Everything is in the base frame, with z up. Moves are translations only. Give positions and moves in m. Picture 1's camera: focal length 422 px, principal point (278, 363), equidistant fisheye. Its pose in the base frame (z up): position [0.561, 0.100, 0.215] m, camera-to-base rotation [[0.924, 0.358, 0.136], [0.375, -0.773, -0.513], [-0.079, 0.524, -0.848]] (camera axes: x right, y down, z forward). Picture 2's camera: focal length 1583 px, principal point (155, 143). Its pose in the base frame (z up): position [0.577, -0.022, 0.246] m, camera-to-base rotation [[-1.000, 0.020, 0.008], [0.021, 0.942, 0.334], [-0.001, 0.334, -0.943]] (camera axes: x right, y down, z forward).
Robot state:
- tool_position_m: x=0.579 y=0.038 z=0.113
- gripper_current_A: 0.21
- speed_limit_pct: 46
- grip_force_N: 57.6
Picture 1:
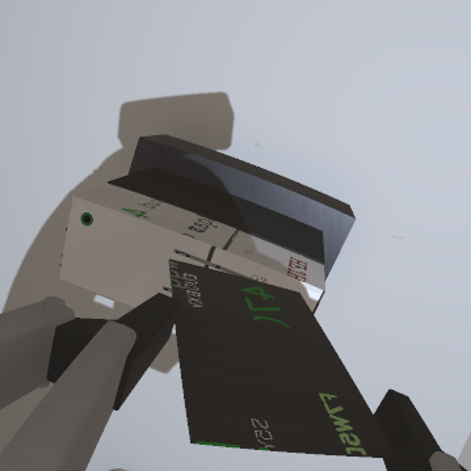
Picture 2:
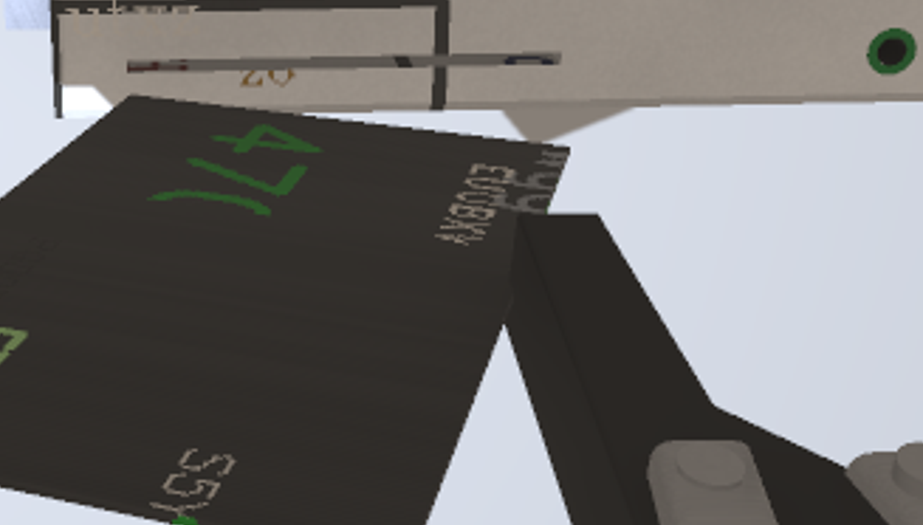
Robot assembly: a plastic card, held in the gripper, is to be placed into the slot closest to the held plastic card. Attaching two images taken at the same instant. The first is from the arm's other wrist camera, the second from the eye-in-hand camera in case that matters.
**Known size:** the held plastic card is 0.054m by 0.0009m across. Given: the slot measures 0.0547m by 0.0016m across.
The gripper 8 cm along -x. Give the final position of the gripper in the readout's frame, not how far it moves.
x=0.499 y=0.038 z=0.113
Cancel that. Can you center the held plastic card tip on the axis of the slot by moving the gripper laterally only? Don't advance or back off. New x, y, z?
x=0.577 y=0.034 z=0.113
